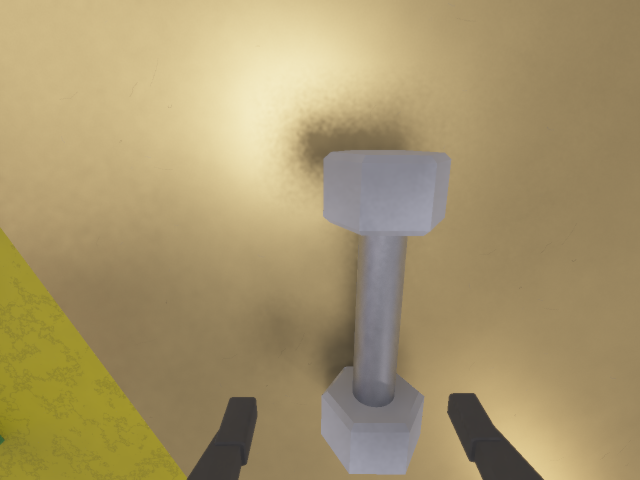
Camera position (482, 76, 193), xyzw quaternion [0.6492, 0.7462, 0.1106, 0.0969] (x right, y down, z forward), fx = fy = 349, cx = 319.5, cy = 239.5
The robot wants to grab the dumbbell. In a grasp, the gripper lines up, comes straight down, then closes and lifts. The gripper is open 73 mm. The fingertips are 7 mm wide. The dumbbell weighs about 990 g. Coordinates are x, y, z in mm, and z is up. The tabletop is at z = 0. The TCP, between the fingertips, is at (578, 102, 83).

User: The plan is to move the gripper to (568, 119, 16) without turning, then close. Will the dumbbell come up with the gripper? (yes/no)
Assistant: yes

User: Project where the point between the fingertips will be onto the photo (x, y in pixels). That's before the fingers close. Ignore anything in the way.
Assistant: (374, 305)

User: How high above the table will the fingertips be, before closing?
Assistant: 16 mm

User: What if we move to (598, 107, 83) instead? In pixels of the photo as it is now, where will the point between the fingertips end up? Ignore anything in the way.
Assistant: (356, 445)
